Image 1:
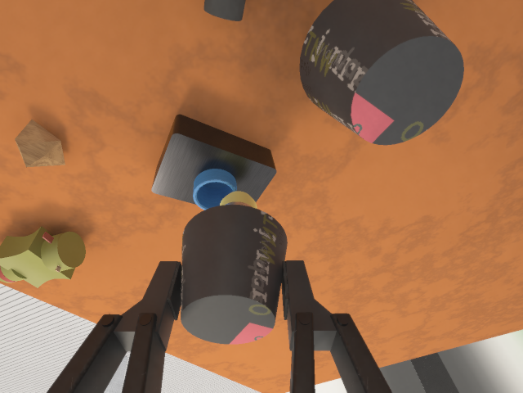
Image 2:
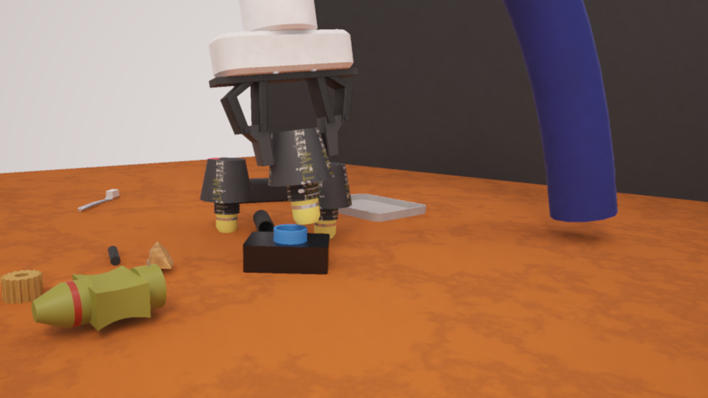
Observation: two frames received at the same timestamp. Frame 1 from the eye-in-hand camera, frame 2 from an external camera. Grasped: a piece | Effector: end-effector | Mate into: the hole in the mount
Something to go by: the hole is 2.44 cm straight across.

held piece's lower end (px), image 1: (238, 202)
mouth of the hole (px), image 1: (215, 196)
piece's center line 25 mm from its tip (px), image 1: (236, 229)
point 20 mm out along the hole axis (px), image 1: (216, 219)
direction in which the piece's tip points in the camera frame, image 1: [0.00, -0.60, 0.80]
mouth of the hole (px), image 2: (290, 227)
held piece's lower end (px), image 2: (307, 222)
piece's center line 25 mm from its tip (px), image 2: (303, 194)
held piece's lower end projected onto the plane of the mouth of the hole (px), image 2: (307, 226)
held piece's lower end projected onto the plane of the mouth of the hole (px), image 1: (238, 197)
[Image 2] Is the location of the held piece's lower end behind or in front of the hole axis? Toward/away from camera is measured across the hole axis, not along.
behind
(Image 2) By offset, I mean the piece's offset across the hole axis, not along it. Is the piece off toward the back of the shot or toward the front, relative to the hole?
Toward the back
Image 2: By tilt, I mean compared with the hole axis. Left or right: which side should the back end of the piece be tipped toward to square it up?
Right
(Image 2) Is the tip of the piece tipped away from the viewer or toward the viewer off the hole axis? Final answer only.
toward
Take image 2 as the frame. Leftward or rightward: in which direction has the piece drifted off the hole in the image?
Rightward
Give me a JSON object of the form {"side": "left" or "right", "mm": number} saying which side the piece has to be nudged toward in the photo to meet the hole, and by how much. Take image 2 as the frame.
{"side": "left", "mm": 14.7}
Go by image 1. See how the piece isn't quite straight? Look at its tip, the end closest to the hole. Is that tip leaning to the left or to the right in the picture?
Right
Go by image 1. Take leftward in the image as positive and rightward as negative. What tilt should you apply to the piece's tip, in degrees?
7°
